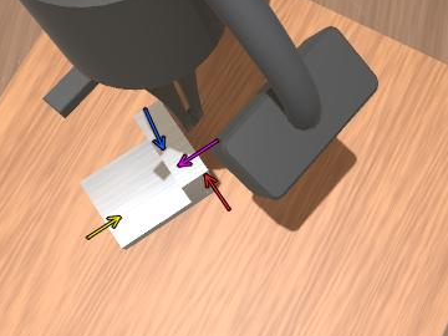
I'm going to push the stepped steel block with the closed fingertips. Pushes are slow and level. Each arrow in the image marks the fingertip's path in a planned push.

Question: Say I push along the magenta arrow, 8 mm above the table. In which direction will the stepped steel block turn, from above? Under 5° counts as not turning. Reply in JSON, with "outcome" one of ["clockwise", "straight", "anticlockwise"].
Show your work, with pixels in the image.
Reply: The push goes from (217, 140) to (179, 165).
In the image, it goes mostly left.
The center of mass is at (161, 170). Projected to the push's height, it's at (164, 174).
The push's line passes through the center of mass.
Pushing left, through the center of mass, slides it with almost no turn.
Answer: {"outcome": "straight"}
